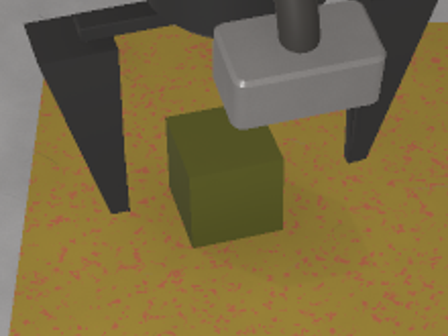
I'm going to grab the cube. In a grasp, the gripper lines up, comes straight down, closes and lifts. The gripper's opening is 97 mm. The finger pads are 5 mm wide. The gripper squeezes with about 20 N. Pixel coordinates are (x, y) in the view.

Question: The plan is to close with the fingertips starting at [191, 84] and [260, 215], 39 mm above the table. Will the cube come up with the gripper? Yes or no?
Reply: Yes
